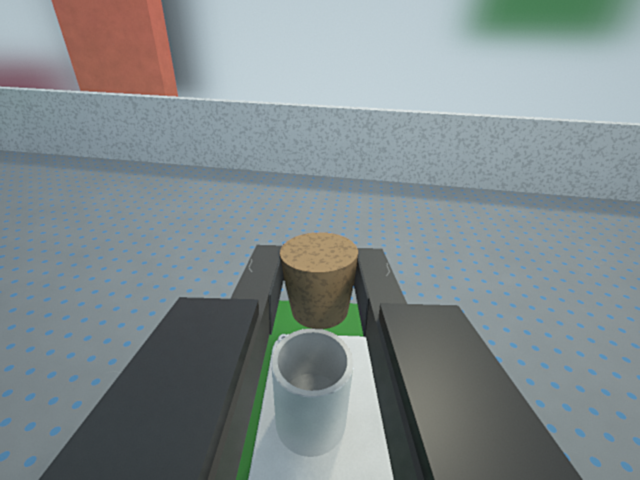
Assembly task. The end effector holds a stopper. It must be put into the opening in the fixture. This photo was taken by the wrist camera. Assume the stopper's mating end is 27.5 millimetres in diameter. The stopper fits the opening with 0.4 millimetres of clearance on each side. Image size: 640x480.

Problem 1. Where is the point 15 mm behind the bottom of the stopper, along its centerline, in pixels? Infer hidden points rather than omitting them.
(319,279)

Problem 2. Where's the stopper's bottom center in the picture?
(319,309)

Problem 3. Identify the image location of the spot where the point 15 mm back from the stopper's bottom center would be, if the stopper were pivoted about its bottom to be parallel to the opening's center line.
(321,280)

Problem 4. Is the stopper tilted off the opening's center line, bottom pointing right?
Yes

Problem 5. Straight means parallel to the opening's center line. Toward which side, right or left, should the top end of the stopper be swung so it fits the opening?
right

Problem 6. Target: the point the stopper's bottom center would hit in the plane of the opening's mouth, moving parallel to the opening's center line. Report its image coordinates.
(318,333)

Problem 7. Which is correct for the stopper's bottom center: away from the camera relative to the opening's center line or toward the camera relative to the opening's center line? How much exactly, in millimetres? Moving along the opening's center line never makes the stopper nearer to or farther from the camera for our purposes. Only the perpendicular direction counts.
13.8 mm away

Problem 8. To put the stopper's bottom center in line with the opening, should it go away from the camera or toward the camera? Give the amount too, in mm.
13.8 mm toward

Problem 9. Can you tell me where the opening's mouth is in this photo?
(312,358)

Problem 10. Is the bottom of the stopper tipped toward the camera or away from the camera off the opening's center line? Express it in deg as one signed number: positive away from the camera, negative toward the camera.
-2

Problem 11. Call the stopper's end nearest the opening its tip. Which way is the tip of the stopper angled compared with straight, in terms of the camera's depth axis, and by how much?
Toward the camera, 2°

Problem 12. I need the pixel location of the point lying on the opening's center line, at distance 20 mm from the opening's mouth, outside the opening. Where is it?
(313,323)

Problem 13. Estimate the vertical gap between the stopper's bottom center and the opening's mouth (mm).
14.2

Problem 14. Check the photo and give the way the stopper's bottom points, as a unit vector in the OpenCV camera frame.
[0.01, 0.88, 0.48]

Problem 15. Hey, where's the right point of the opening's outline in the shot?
(347,360)
